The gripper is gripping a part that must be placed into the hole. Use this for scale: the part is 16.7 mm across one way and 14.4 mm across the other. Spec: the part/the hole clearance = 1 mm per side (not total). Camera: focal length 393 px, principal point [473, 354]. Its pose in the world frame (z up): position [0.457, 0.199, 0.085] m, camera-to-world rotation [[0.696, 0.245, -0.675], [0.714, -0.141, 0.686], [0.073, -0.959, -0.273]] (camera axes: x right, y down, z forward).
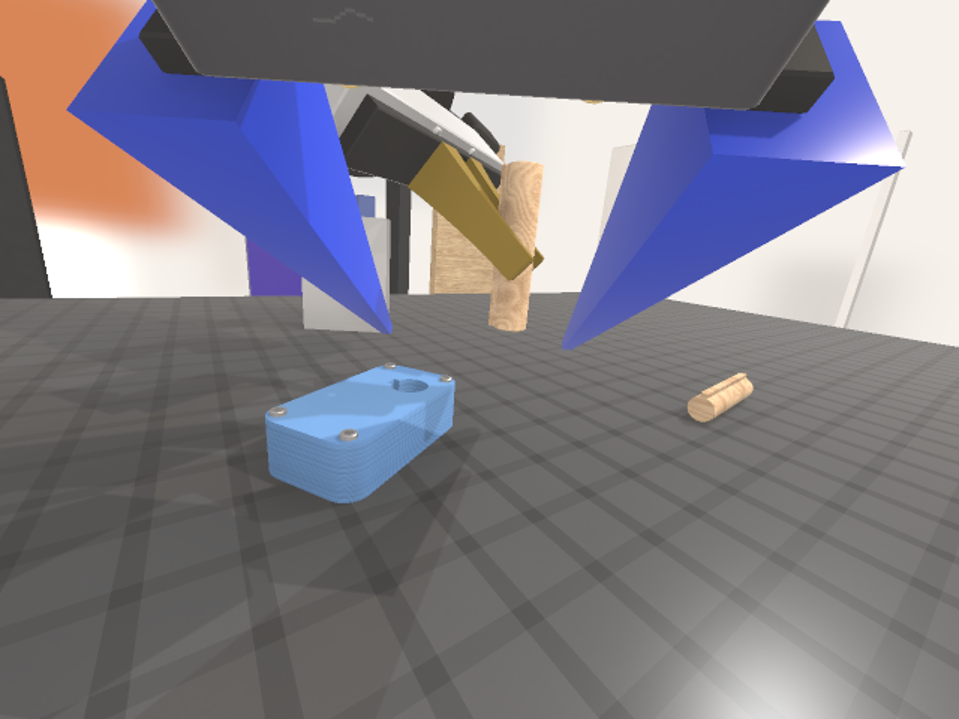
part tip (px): [509, 328]
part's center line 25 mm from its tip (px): [515, 271]
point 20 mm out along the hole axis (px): [411, 342]
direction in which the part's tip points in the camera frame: [-0.07, 0.96, 0.27]
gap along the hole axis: 27.5 mm
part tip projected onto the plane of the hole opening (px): [503, 385]
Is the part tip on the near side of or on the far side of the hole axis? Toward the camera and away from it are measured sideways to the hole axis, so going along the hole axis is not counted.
far side
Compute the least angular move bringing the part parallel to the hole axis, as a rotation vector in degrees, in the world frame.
[0, 0, 0]
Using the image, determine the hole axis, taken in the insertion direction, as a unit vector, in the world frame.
[0.00, 0.00, -1.00]
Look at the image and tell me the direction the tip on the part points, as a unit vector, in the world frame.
[0.00, 0.00, -1.00]
